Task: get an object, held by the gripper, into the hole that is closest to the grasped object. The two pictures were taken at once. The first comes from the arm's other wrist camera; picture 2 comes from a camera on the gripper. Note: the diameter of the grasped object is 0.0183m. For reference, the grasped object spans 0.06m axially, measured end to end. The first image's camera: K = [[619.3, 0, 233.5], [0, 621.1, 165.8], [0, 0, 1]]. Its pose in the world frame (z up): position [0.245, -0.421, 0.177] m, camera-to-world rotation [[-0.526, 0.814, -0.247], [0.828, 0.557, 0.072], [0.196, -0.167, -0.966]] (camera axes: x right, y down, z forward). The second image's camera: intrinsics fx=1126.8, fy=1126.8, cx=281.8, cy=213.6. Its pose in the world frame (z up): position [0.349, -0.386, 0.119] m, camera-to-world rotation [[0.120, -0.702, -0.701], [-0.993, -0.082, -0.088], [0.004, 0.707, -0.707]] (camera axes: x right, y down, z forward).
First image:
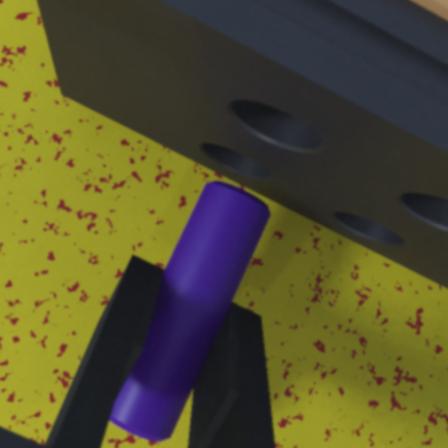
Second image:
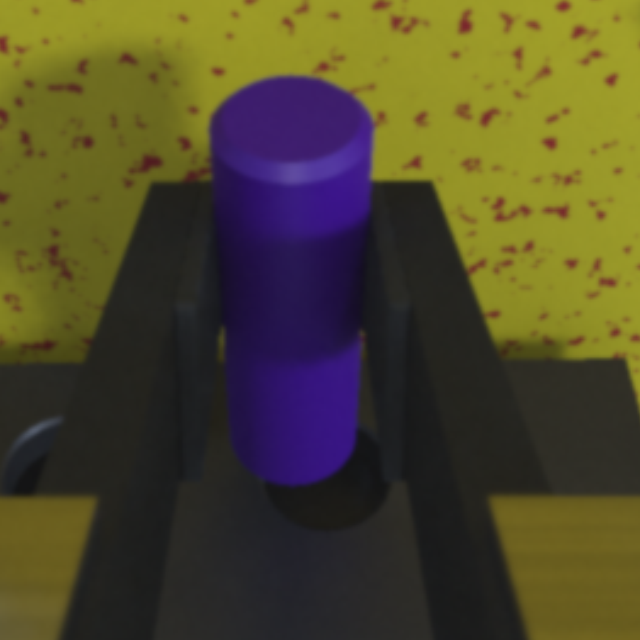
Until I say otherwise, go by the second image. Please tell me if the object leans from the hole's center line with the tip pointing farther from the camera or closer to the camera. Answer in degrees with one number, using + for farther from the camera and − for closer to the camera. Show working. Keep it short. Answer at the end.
If it were straight, the object would be seen about 34° from end-on
It's seen about 35° from end-on
Its rear end leans 35 - 34 = 1° farther from the camera, so its tip points closer to the camera
Answer: -1
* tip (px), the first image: (240, 194)
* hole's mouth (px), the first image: (235, 162)
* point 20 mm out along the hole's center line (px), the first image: (201, 234)
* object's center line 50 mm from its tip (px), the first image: (151, 385)
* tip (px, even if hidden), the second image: (292, 436)
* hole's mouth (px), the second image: (325, 469)
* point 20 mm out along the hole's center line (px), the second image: (328, 389)
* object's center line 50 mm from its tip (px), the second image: (291, 183)
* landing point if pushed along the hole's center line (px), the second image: (292, 460)
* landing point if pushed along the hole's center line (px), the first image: (250, 172)
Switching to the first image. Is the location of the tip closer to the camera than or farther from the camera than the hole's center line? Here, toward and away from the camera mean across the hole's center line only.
farther
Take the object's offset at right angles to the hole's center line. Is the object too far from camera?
Yes
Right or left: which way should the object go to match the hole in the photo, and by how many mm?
Left, 4.6 mm
